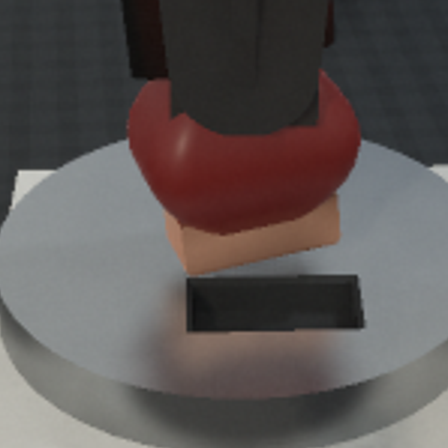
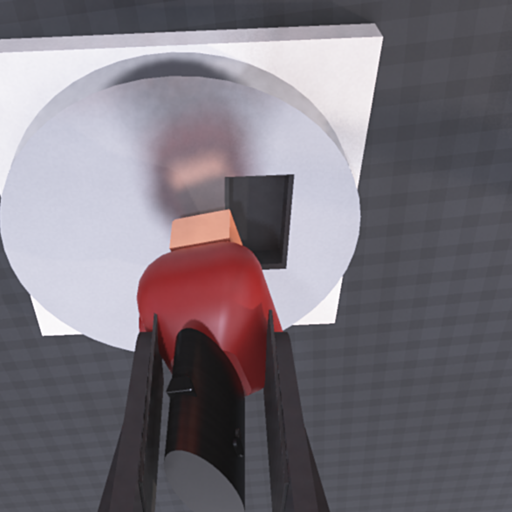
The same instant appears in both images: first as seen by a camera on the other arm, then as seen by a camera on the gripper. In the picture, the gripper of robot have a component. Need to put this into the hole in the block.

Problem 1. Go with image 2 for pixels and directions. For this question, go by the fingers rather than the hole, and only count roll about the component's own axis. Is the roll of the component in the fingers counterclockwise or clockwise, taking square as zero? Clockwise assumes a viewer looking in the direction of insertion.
Counterclockwise
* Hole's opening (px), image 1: (274, 302)
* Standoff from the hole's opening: 5.2 mm
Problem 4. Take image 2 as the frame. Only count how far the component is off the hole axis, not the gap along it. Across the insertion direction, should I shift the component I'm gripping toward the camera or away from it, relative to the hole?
I should shift it toward the camera.
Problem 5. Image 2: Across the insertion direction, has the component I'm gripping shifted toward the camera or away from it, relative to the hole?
It has shifted away from the camera.
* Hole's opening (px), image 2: (257, 225)
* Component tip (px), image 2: (217, 252)
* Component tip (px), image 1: (254, 243)
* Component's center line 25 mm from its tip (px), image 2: (213, 341)
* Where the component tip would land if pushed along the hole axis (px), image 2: (216, 237)
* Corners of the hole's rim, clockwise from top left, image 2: (229, 180), (289, 178), (282, 266), (229, 268)
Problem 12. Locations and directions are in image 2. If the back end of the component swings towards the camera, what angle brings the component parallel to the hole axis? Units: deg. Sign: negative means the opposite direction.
4.8
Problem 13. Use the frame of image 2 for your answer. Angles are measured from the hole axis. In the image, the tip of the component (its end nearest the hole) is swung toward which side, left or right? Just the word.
right
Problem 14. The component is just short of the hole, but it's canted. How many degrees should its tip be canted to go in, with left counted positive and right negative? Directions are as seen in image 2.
+5.3°
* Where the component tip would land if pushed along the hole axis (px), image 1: (253, 269)
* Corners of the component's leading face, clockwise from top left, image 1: (172, 243), (313, 212), (336, 243), (190, 277)
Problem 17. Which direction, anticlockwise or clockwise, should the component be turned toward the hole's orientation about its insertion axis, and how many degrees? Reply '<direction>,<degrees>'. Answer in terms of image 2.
clockwise,15.1
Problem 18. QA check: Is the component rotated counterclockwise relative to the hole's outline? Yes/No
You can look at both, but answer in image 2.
Yes
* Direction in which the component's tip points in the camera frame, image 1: [0.04, 0.90, 0.43]
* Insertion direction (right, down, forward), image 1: [-0.06, 0.87, 0.49]
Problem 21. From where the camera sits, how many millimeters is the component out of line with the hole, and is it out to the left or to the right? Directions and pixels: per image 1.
3.5 mm, to the left
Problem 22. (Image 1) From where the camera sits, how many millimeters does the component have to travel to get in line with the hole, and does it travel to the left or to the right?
3.5 mm, to the right
